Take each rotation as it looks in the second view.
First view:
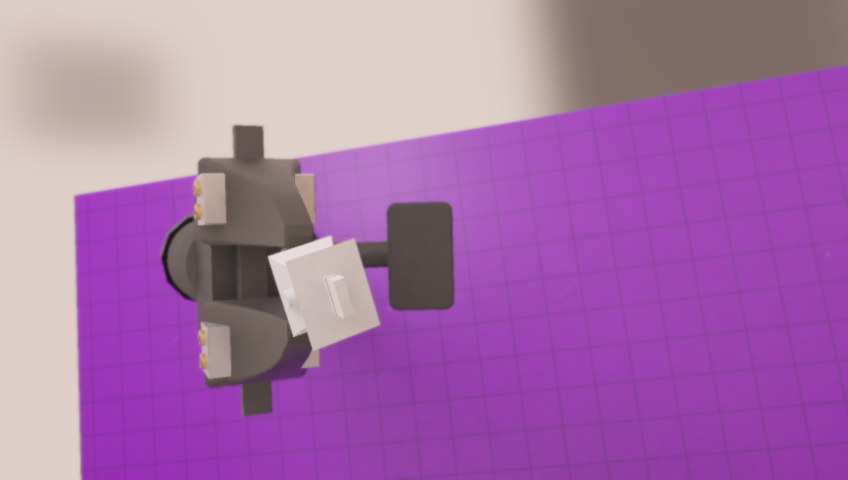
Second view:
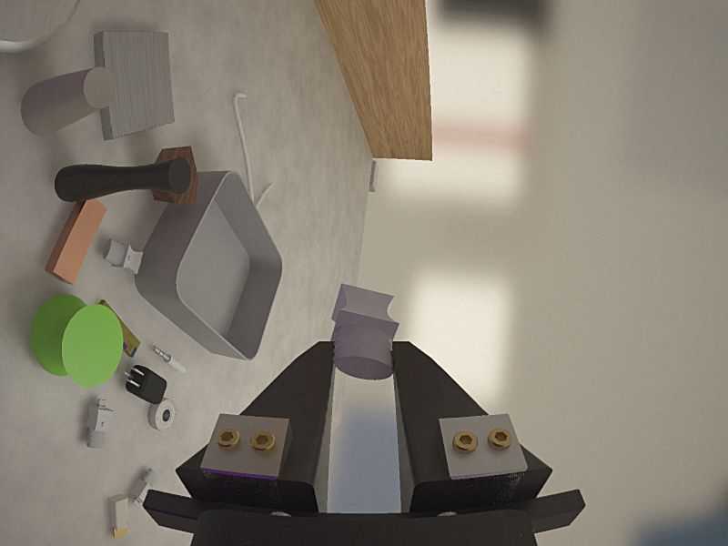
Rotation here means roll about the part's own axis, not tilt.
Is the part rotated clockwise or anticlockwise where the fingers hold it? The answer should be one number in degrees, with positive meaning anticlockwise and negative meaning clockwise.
-16
